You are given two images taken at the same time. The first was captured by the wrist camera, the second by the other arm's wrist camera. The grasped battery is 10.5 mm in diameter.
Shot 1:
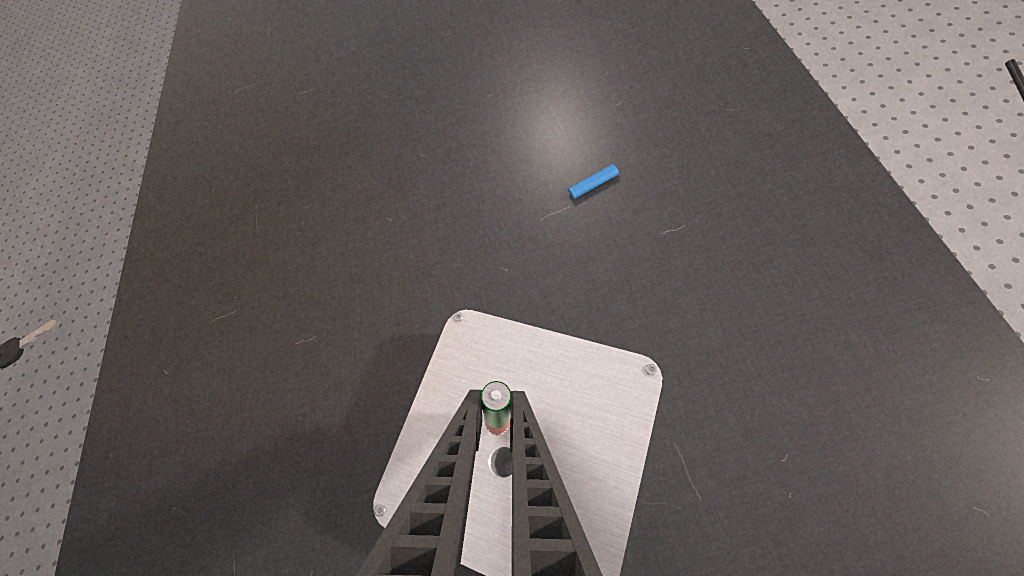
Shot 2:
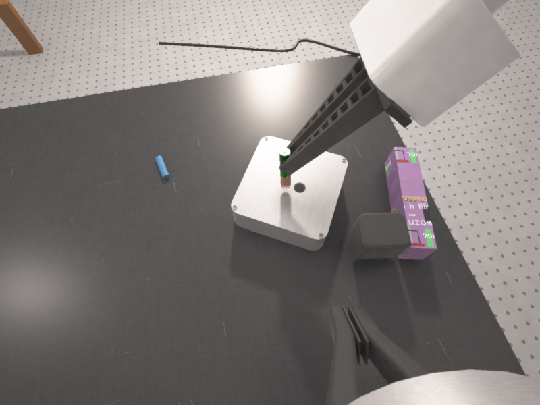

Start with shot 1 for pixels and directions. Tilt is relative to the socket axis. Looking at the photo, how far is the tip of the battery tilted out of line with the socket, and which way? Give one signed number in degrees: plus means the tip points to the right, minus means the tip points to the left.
-13.7°
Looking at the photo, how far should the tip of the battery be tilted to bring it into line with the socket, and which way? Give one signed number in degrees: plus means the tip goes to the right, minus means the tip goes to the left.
13.7°
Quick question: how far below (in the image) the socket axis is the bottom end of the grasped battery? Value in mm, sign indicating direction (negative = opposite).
-15
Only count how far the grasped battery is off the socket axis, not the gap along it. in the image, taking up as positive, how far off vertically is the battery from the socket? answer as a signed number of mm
+15 mm
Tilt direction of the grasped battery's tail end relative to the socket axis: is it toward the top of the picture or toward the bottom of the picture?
Up
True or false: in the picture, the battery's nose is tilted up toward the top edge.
False
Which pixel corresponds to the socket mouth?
[503, 461]
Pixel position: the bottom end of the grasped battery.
[497, 422]
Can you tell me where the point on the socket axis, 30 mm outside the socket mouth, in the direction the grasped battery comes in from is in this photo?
[484, 456]
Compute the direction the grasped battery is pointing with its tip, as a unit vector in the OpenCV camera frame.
[-0.02, 0.48, 0.88]
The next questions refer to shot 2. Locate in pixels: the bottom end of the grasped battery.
[285, 185]
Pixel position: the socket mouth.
[299, 187]
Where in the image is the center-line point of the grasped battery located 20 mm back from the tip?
[285, 170]
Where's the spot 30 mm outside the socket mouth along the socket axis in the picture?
[302, 171]
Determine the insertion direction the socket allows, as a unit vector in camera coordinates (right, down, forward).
[0.01, 0.46, 0.89]
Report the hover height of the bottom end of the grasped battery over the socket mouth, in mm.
7 mm
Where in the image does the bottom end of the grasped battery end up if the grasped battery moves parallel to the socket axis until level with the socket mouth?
[285, 188]
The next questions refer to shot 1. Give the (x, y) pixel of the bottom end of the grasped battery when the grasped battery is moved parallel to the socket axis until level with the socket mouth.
[501, 425]
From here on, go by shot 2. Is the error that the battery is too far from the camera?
No
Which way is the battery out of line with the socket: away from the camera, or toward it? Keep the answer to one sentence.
It is out of line toward the camera.
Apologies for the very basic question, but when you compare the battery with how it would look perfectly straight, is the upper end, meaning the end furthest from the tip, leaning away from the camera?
Yes
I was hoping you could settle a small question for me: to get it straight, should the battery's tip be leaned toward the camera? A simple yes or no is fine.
No
